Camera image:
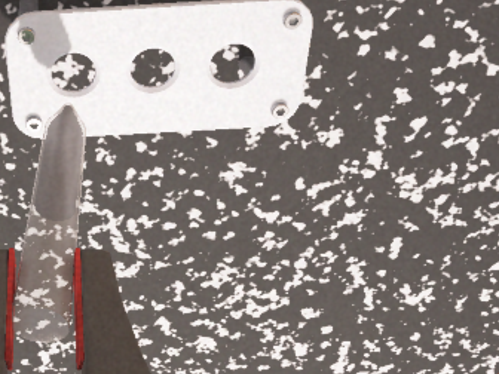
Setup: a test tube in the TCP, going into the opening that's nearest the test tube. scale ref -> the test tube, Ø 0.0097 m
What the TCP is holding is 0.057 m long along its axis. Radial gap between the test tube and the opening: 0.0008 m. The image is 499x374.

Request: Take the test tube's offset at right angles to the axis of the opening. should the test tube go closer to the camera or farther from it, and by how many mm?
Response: closer to the camera, 5.4 mm

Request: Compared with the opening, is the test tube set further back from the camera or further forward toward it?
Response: Further back

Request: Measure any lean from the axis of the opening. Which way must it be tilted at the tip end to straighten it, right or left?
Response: left

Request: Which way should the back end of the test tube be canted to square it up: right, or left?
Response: It should be canted right.

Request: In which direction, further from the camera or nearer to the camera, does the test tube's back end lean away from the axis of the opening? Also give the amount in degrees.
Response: 6° further

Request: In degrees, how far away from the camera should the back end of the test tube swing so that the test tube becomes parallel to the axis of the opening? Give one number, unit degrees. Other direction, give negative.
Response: -6
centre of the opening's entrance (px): (73, 74)
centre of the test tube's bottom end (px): (68, 106)
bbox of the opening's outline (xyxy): [51, 54, 96, 93]
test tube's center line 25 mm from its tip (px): (58, 180)
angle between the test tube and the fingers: 19°
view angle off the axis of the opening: 29°
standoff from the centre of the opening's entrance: 6.1 mm
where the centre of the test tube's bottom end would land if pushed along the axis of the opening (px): (67, 93)
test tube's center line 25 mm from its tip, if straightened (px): (73, 170)
